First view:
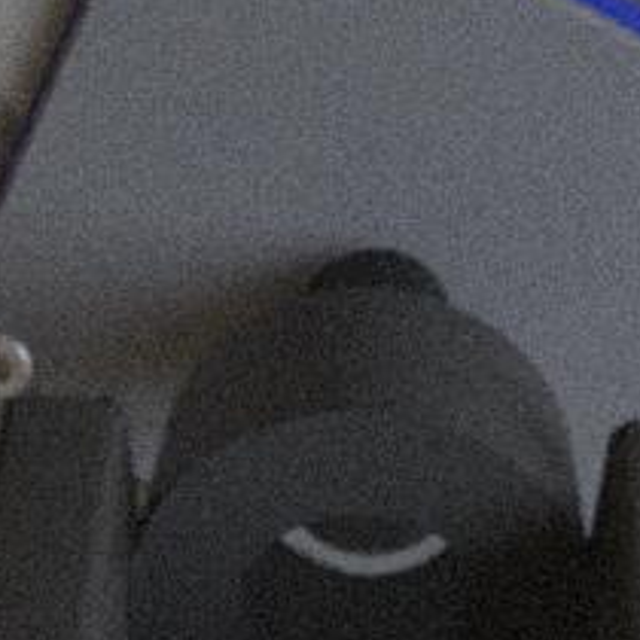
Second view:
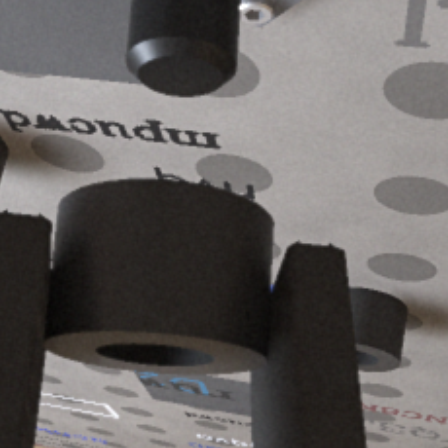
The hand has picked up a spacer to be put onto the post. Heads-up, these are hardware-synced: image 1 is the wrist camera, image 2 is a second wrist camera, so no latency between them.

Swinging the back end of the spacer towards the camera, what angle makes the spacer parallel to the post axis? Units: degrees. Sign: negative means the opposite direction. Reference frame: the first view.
0
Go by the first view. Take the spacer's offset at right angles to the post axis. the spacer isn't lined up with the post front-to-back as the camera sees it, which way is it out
forward, toward the camera
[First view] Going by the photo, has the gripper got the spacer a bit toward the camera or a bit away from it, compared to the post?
A bit toward the camera, 8.3 mm.
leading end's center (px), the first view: (366, 478)
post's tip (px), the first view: (370, 488)
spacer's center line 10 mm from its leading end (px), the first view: (363, 561)
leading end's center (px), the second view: (166, 217)
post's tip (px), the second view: (180, 77)
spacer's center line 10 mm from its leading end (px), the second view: (159, 298)
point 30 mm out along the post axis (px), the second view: (160, 335)
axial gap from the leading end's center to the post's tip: 14.0 mm
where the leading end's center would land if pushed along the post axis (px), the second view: (174, 109)
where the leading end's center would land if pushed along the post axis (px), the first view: (370, 381)
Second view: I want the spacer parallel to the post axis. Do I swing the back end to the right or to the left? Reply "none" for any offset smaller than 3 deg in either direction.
none
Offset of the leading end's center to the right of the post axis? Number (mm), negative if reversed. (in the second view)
-0.4
